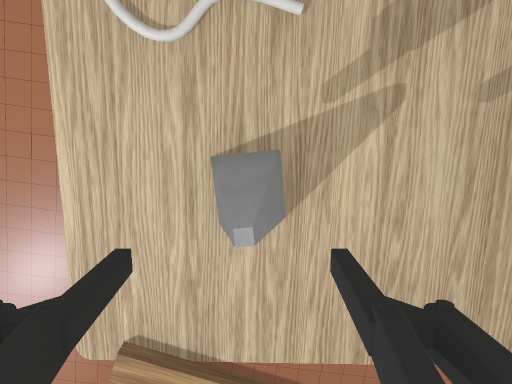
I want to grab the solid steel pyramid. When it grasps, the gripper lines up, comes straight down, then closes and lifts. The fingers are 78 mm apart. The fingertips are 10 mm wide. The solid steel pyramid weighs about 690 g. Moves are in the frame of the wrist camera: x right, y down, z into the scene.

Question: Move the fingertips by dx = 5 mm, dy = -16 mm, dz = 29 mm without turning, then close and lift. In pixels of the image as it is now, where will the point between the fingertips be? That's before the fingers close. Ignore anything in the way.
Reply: (247, 214)

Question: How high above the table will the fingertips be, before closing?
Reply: 78 mm

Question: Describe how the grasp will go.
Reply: It's held firmly, and lifts cleanly.
